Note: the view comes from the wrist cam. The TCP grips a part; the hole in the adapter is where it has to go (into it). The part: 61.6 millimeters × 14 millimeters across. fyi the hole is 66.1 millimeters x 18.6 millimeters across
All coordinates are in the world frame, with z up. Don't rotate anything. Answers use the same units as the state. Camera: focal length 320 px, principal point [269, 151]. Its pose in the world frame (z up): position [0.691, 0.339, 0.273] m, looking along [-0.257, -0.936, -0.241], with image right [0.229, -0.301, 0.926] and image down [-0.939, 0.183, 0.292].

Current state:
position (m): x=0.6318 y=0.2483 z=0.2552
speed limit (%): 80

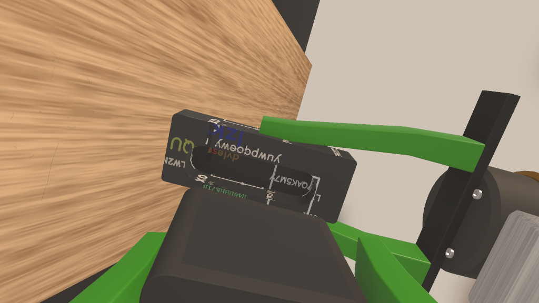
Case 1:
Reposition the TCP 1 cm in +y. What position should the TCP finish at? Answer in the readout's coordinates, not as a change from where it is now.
x=0.6318 y=0.2583 z=0.2552
